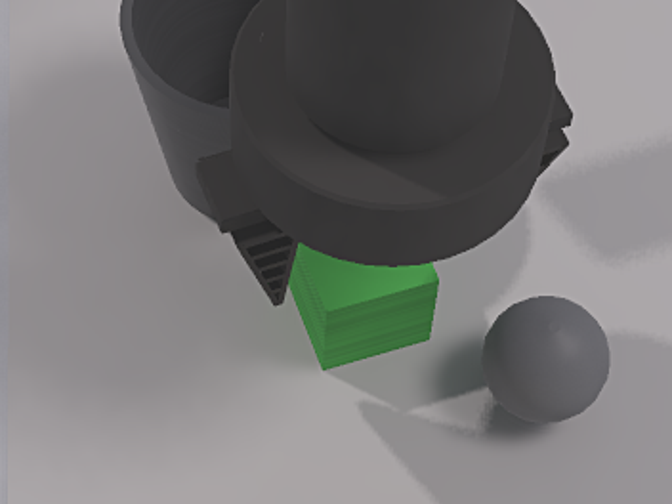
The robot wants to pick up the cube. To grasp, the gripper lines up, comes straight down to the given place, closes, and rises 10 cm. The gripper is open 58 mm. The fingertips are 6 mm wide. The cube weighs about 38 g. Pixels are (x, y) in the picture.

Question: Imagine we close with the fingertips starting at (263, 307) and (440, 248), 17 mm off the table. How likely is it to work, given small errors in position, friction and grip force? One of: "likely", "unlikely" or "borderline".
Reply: likely
